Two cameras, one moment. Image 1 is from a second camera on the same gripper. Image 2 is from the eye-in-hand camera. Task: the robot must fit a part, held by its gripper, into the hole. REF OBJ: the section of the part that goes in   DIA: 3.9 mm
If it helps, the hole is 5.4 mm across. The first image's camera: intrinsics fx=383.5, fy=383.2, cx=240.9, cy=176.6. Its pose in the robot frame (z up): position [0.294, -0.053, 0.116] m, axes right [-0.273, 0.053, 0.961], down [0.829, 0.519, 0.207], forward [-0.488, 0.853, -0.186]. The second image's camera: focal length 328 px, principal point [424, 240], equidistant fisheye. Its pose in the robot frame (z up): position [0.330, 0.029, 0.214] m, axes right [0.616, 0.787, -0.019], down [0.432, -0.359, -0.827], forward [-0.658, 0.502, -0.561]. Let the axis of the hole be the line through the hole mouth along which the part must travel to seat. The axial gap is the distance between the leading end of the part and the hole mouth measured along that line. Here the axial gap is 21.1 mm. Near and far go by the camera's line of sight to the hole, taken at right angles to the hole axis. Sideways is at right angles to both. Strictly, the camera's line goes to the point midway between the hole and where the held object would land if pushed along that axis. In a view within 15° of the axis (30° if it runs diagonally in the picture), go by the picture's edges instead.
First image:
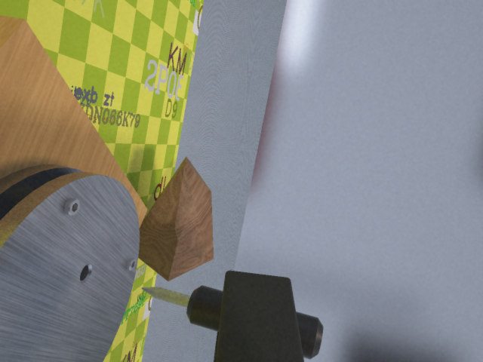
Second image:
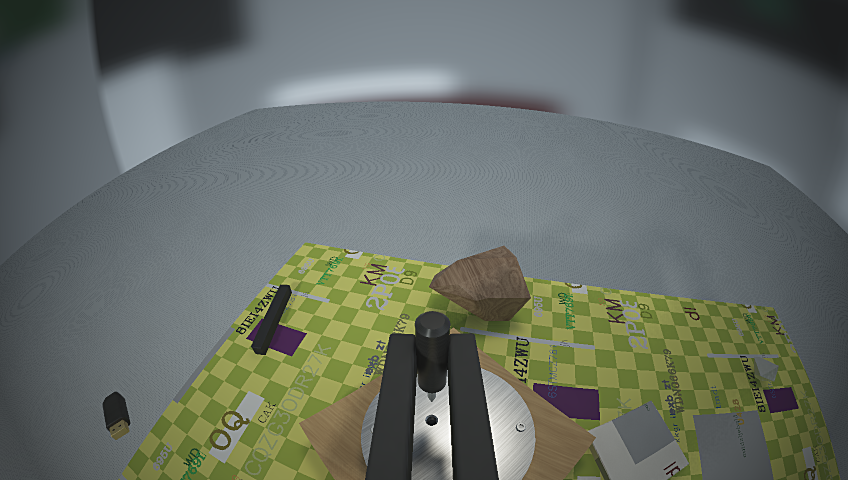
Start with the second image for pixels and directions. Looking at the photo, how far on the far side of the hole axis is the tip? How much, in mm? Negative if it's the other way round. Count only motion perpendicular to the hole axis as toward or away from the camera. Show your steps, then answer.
The second image: tip at [431, 401], hole at [431, 420]
The first image: tip at [142, 288], hole at [86, 273]
Let g be the gap along the axis, d the offset away from the second image's camera, and s the offset to the right in the second image
s ≈ 0.1 mm
In the second image it looks 9.3 mm out along the axis: 0.41 g + 0.91 d = 9.3
In the first image it looks 18.9 mm out along the axis: 0.88 g + 0.35 d + 0.31 s = 18.9
Solving: g = 21.2 mm, d = 0.7 mm
Answer: 0.7
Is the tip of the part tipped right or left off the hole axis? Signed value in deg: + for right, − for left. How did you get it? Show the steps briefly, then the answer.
Tip at [431, 401]
50 mm back along its center line: [432, 339]
If it were straight, that would be at [431, 339]
The difference has a component of 0.8 px right
At about 2.7 px/mm, that's 0.8 / 2.7 = 0.3 mm
Its back end leans asin(0.3 / 50) = 0° that way
Answer: 0
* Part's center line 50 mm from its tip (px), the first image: [285, 329]
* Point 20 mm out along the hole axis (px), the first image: [138, 288]
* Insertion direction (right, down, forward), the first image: [-0.96, -0.21, 0.19]
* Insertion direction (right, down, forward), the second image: [0.02, 0.83, 0.56]
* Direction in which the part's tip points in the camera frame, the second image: [0.01, 0.83, 0.56]
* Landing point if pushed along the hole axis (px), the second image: [431, 419]
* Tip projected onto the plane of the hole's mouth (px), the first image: [87, 272]
